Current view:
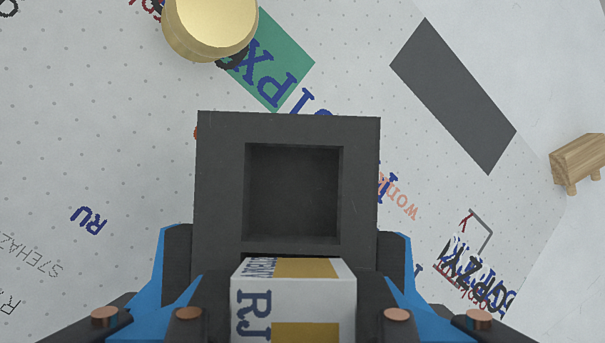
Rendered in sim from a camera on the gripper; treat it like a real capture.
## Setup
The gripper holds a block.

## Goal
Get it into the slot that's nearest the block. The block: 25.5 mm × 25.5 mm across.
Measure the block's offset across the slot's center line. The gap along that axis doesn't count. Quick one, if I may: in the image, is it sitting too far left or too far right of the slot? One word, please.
right
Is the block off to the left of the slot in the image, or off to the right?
It's off to the right.
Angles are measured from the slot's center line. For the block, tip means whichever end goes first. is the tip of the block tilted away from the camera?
yes
